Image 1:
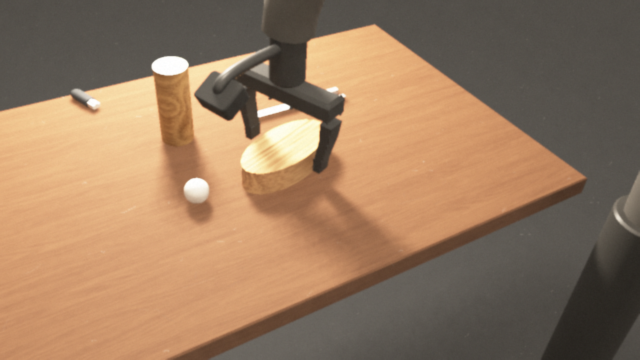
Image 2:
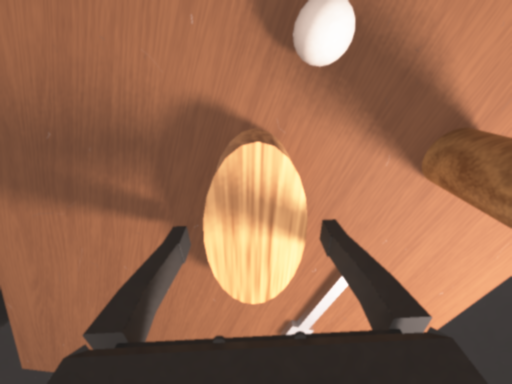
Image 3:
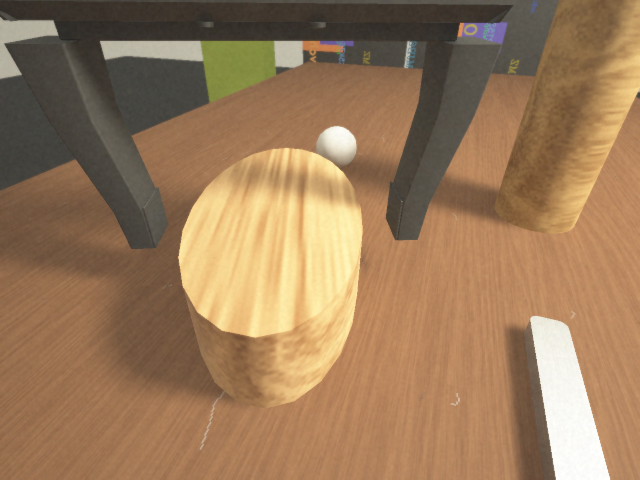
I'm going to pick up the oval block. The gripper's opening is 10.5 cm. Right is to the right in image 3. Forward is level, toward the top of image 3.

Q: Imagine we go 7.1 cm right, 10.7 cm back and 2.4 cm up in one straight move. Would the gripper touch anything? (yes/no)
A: yes
